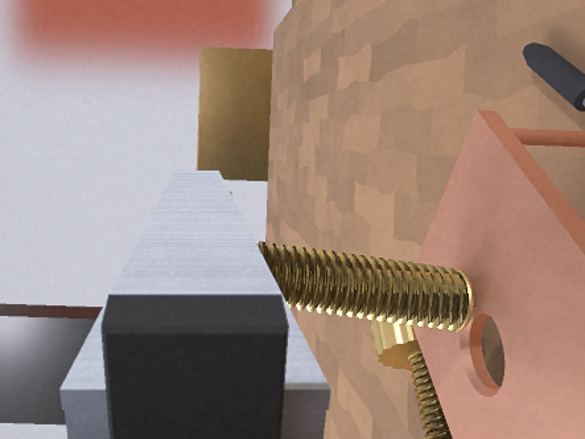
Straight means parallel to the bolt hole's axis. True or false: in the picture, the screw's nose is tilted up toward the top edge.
False
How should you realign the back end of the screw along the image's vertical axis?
Tilt it down
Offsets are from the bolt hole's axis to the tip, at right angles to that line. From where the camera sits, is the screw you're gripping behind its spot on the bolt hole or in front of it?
Behind
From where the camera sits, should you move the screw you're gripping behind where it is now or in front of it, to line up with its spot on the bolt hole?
In front
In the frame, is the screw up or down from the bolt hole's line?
It's up from the line in the frame.
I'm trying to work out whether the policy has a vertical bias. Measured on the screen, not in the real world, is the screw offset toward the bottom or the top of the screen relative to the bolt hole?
Top
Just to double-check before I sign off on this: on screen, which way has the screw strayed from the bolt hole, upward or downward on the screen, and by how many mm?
Upward, 14.4 mm
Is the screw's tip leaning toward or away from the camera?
It's leaning away from the camera.
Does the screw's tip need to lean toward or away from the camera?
It needs to lean toward the camera.
